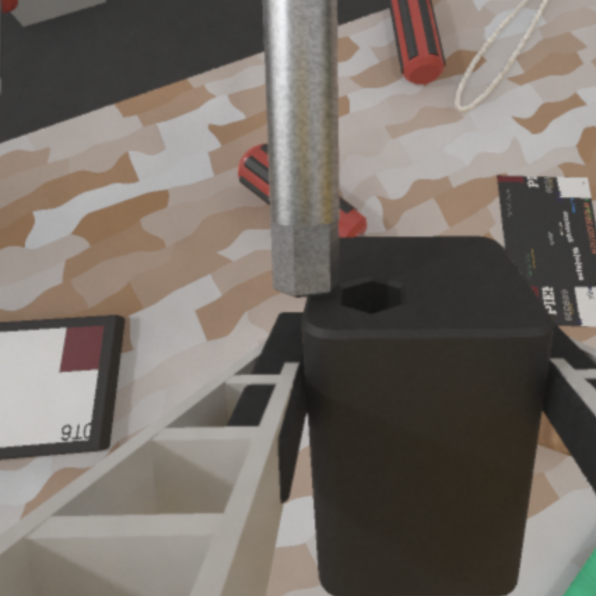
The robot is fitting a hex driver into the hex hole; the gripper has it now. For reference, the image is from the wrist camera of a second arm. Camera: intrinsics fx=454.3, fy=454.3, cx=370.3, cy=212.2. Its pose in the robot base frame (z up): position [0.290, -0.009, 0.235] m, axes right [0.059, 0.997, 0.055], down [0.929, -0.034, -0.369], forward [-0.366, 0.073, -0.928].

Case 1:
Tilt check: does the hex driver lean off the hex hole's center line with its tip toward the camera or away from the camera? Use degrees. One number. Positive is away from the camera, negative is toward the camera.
-9.8
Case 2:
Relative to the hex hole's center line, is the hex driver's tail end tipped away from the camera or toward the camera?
Away
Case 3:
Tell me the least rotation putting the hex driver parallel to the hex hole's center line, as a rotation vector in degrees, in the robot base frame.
[1, 10, 1]
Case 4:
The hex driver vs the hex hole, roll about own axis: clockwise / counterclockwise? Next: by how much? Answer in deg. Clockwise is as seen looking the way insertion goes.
Clockwise, 11.5 degrees
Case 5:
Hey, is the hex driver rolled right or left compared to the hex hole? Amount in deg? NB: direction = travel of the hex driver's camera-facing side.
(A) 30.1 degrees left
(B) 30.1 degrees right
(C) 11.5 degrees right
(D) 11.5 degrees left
D
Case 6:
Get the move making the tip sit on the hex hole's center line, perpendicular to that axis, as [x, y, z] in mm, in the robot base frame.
[0.5, 9.1, 0.6]
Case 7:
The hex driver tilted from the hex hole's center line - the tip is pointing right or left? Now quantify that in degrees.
Left, 1.3 degrees
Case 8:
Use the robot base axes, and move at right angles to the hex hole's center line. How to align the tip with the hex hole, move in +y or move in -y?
+y
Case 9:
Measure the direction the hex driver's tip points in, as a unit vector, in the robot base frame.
[0.86, -0.02, -0.51]
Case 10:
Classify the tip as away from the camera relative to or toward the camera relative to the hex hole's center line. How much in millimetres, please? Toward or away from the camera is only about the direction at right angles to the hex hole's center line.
Away, 0.8 mm
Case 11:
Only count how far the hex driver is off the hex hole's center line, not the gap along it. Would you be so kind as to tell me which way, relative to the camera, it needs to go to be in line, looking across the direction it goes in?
Toward the camera
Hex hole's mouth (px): (371, 293)
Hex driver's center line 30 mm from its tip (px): (301, 70)
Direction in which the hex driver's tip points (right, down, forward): [0.00, 0.99, 0.16]
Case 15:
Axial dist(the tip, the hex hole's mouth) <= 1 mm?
Yes
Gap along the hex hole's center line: 0.8 mm
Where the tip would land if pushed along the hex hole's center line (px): (307, 293)
